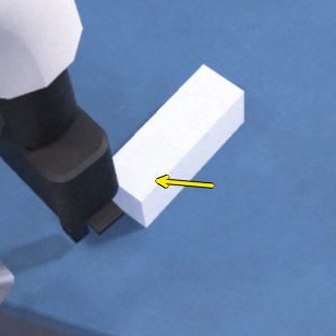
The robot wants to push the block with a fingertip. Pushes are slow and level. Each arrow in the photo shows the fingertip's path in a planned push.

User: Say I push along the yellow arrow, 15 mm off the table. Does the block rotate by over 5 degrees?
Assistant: Yes.
